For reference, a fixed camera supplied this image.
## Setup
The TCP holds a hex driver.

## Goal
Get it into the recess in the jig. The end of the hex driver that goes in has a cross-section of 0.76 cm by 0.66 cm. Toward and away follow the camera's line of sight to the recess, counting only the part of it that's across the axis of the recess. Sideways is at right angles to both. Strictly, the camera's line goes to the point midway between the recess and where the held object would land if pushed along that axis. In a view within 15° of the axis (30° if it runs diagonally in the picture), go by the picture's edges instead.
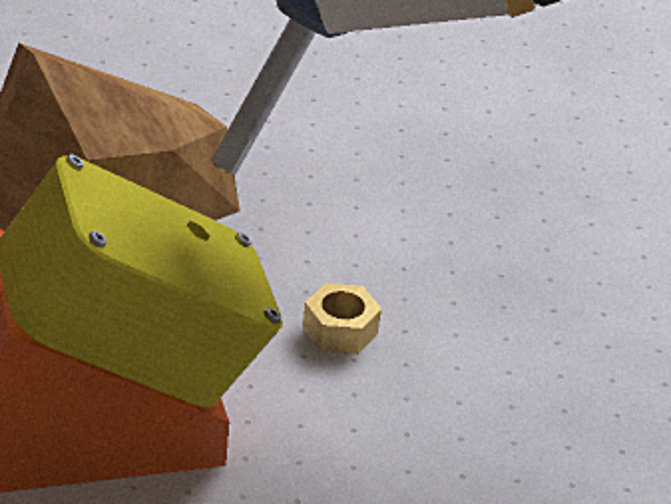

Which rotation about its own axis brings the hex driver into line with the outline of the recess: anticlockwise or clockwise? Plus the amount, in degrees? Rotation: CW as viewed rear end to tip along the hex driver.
Can't tell exactly from this view: somewhere between 3° clockwise and 29° anticlockwise. I'd look again from closer, or from another side.
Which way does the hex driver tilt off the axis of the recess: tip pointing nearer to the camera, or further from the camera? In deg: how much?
11° nearer
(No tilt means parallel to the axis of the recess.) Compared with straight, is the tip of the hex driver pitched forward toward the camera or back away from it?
The tip is pitched forward toward the camera.
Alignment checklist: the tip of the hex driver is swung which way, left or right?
right
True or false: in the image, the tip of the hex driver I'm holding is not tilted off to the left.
True
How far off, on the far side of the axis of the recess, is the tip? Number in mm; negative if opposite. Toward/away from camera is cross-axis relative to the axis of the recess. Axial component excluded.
-3.3
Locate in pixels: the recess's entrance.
(198, 230)
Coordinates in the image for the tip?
(222, 168)
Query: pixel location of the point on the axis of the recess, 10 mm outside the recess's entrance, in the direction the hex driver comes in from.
(220, 203)
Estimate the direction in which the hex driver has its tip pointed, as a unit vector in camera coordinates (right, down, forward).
[-0.46, 0.82, 0.34]
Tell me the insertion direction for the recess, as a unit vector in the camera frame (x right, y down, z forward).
[-0.55, 0.66, 0.51]
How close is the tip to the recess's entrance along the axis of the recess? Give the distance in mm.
19.3 mm
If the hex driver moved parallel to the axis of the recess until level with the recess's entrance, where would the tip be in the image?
(179, 222)
